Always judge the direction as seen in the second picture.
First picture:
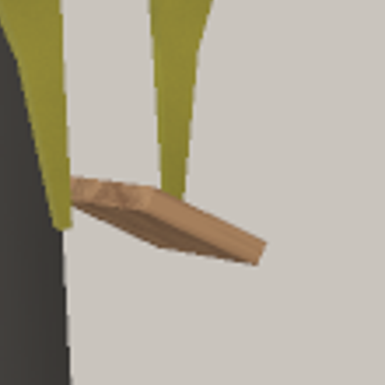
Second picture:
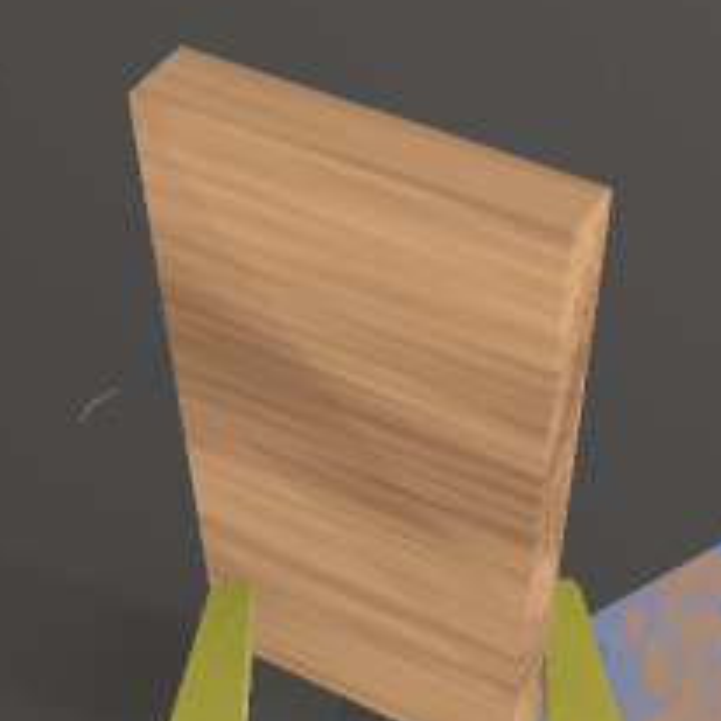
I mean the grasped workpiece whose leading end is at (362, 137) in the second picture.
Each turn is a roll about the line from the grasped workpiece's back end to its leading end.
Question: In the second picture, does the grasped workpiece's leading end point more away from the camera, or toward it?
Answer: Toward
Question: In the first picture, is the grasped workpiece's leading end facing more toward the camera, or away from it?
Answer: Toward
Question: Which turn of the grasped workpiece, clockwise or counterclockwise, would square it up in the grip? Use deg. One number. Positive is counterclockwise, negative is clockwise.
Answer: 29
